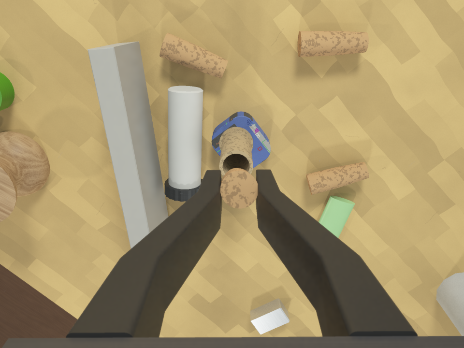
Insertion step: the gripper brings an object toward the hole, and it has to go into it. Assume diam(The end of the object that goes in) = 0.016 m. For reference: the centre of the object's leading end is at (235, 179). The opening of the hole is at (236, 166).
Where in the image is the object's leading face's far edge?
(236, 191)
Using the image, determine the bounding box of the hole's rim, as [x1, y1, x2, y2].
[222, 153, 249, 178]
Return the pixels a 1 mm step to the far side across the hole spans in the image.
1.5
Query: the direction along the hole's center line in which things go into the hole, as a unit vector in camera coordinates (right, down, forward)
[0.01, -0.37, 0.93]
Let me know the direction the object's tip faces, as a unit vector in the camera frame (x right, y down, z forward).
[-0.03, -0.08, 1.00]
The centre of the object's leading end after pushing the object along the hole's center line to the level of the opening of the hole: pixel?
(236, 164)
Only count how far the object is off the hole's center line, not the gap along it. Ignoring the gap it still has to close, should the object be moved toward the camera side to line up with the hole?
No
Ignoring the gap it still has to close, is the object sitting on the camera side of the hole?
Yes
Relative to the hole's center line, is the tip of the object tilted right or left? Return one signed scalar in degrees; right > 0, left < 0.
-2
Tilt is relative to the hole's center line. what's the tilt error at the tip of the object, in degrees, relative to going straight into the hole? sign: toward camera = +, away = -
-17°
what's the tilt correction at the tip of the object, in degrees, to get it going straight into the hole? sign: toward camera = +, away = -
+17°
